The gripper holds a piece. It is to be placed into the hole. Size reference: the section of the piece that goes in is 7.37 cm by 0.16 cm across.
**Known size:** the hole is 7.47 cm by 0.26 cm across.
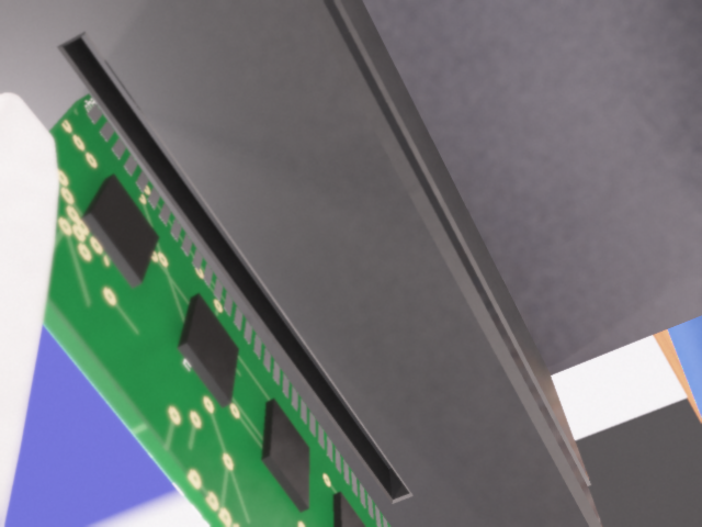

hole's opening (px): (268, 313)
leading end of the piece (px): (276, 372)
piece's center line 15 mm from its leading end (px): (271, 454)
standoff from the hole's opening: 0.0058 m
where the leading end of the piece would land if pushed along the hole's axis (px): (276, 340)
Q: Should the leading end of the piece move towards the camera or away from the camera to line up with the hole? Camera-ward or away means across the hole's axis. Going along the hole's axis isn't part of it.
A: towards
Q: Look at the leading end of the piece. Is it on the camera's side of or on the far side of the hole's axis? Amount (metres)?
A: 0.0040 m to the far side
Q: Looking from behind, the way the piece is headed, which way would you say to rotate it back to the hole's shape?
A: Clockwise.
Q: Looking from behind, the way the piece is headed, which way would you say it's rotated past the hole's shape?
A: Counterclockwise.
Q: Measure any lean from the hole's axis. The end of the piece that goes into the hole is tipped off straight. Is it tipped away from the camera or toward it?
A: away
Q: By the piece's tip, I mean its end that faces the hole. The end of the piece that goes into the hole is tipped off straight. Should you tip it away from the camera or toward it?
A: toward
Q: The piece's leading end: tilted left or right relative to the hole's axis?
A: right
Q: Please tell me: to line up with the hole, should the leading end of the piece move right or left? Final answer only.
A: left
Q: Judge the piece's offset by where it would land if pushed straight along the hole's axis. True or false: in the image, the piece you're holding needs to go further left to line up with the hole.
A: True
